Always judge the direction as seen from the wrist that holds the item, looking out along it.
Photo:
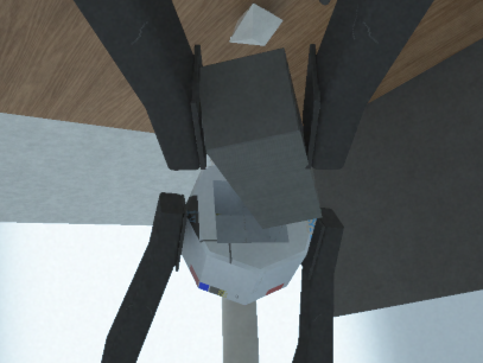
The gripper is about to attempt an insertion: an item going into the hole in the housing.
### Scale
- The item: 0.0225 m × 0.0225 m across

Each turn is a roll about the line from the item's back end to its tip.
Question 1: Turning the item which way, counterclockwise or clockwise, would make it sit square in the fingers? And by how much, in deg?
Clockwise, 8 deg

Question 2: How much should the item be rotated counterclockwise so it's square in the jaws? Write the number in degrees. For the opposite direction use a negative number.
-8
